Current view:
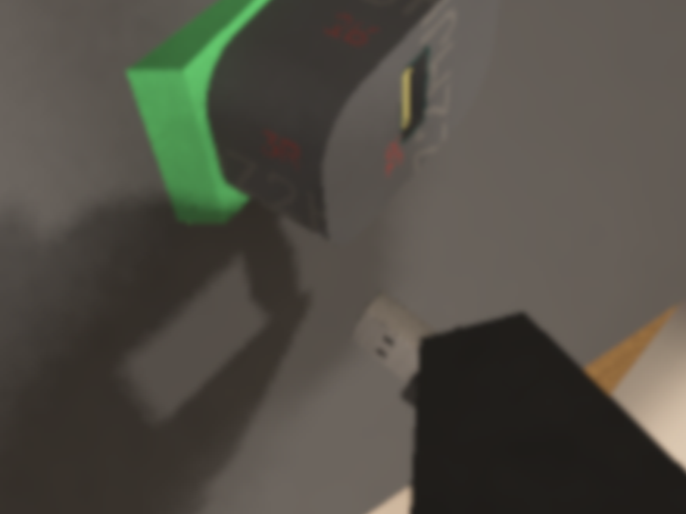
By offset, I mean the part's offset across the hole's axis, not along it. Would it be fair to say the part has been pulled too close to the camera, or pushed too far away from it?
pushed
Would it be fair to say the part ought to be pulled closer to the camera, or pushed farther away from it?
pulled
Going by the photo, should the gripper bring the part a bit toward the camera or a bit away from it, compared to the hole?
A bit toward the camera, 14.9 mm.
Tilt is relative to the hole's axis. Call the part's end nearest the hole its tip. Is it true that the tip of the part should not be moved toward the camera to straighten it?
Yes
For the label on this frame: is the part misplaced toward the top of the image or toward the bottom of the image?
Bottom
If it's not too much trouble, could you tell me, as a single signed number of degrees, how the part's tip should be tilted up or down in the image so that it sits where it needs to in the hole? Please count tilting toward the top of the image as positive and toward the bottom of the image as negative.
-9°
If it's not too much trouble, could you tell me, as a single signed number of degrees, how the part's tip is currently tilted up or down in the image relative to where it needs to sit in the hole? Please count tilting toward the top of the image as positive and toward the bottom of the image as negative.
+9°
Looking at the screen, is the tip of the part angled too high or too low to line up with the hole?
Too high
